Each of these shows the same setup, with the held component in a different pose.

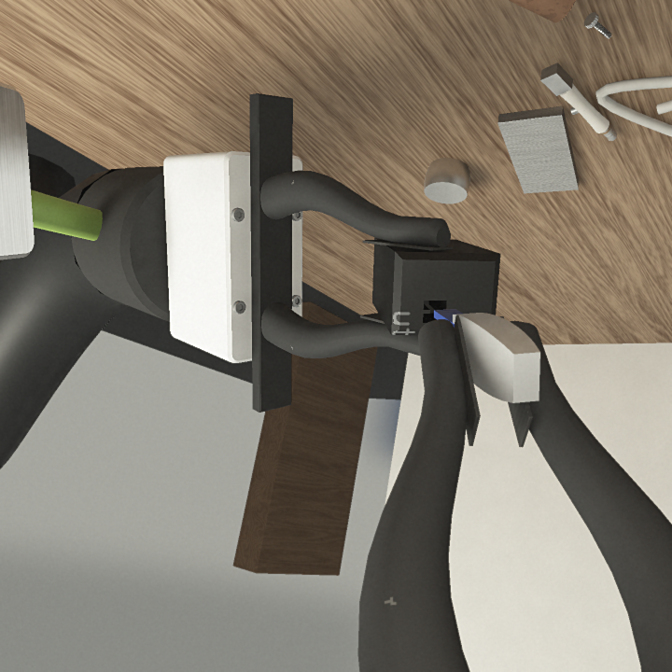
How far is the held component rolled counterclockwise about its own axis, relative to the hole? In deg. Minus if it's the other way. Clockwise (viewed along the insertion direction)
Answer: 4
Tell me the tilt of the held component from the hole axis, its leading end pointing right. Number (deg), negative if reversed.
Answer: -4
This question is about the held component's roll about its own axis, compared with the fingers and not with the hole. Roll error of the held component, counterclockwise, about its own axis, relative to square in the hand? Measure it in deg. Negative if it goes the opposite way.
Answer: 4
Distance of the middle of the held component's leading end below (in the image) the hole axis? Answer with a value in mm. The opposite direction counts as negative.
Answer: -0.1

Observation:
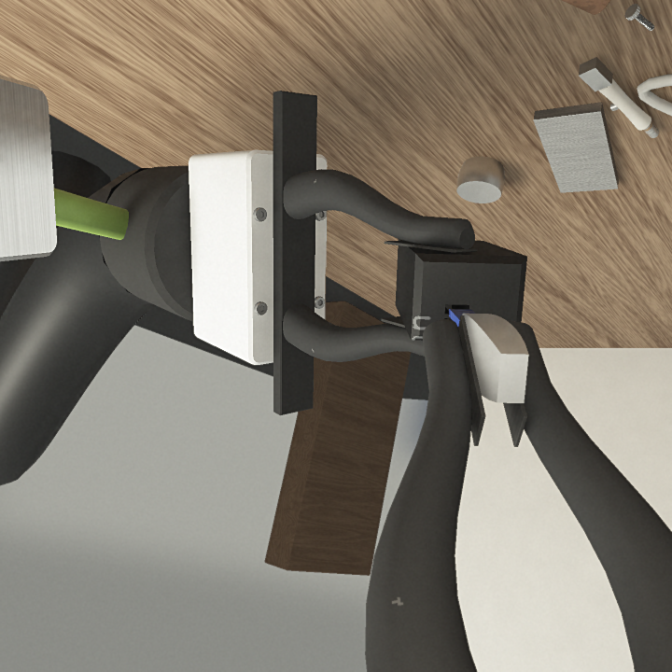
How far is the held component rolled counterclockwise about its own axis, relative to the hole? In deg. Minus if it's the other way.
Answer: 0
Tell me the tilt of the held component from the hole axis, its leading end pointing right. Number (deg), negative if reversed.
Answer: 0
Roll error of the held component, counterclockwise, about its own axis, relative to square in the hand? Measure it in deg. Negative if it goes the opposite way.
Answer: 0
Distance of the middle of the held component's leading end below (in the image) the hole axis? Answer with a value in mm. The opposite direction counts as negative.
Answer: 0.0

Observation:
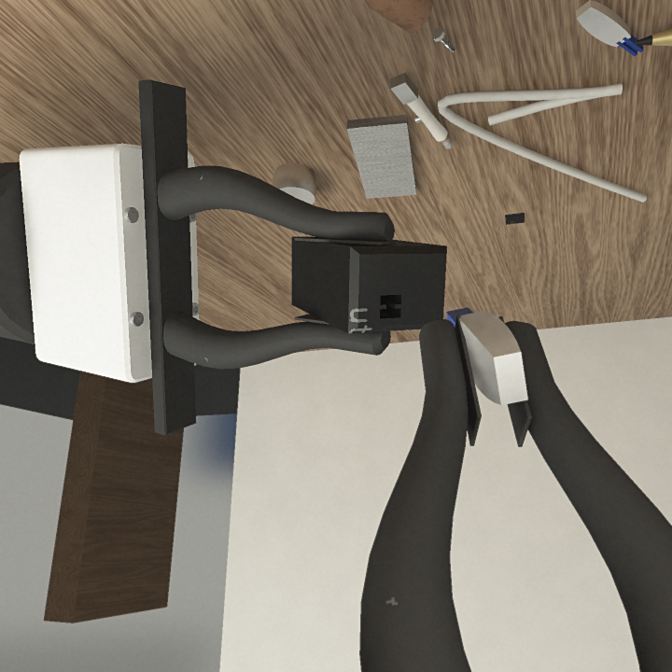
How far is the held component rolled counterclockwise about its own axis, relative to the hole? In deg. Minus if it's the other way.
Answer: 13
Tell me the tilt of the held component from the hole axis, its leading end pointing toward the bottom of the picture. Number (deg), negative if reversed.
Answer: -8
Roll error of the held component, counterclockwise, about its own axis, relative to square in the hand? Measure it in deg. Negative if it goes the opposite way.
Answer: 13
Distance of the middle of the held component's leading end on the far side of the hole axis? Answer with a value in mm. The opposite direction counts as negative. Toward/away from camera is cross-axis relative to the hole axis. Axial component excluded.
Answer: 11.7

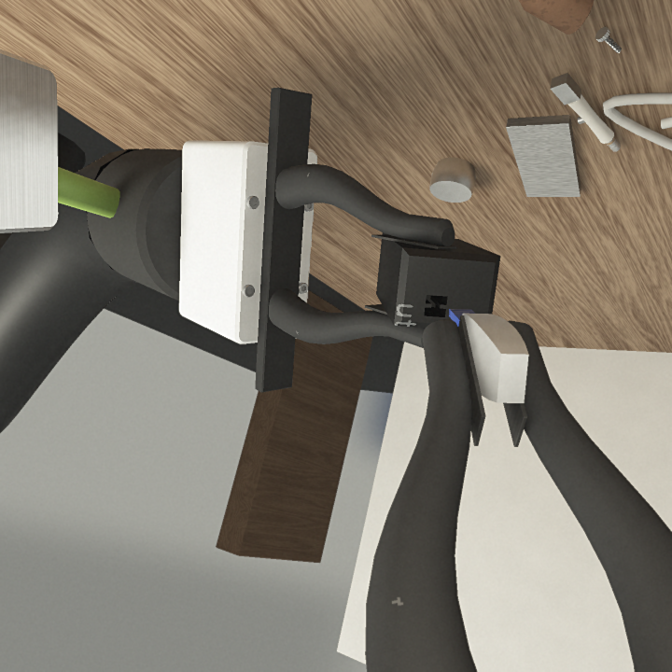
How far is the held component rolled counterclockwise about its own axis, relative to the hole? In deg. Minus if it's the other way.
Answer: 4
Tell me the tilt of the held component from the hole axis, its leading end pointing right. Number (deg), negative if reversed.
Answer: 3
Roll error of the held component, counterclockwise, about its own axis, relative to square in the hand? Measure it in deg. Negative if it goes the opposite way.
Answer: 0
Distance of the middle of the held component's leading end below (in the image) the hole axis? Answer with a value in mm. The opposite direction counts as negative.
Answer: -1.2

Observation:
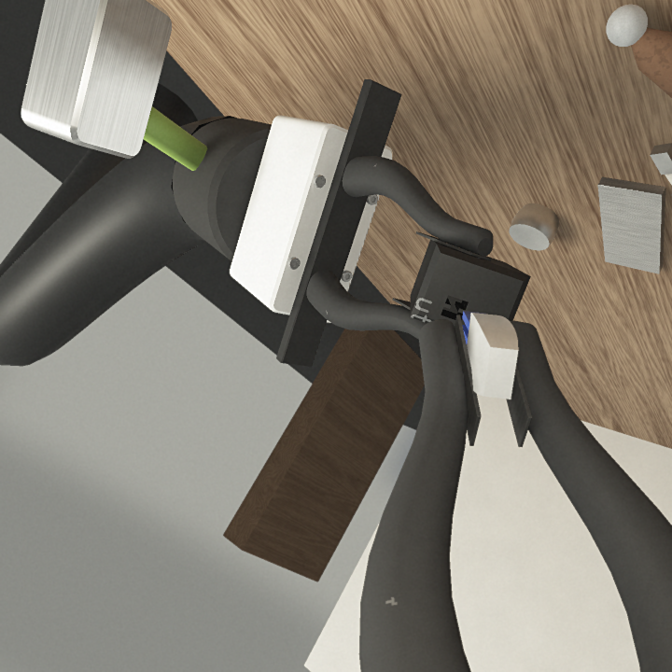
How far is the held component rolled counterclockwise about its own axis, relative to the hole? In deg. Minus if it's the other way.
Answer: 13
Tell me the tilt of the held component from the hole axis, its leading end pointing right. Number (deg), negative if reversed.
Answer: 0
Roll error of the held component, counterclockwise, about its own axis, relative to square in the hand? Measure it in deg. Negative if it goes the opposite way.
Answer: -4
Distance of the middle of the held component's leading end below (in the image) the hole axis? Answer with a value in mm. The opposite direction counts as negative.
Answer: -0.4
